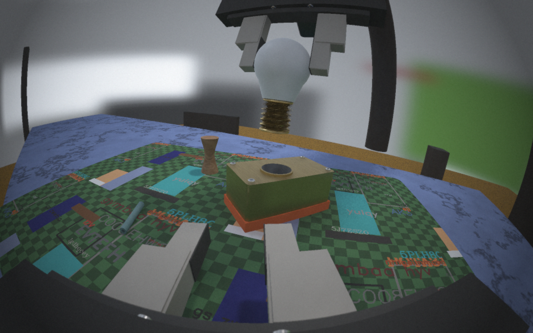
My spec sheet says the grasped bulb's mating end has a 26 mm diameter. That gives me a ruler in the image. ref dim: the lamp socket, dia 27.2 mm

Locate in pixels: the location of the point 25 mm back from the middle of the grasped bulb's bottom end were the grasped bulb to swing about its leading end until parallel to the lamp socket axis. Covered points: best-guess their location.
x=276, y=101
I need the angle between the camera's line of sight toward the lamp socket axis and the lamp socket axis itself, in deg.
70
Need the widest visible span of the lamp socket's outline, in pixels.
30
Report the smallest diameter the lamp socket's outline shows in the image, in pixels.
10
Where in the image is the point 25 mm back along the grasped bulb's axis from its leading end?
x=278, y=101
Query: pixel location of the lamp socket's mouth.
x=276, y=168
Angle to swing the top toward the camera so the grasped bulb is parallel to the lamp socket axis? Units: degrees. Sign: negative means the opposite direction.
1
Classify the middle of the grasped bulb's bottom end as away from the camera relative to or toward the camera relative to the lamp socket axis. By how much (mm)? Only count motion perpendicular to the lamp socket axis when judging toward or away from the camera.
Hard to tell from this view: probably between 12.0 mm toward and 0.0 mm. I'd look again from closer, or from another side.
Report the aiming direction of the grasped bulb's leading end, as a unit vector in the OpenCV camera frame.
[-0.12, 0.95, 0.30]
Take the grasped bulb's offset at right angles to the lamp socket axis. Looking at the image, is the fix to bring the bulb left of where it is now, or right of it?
The fix is to bring it right.
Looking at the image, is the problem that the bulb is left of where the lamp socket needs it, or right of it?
It's left of it.
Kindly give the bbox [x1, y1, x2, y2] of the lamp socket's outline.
[261, 163, 291, 174]
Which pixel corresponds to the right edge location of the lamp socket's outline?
x=291, y=169
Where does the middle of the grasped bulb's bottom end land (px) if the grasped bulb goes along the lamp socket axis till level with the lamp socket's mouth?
x=270, y=169
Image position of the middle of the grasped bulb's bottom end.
x=274, y=131
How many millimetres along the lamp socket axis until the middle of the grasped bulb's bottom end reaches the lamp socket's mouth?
34.1 mm
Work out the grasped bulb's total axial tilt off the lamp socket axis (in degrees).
3
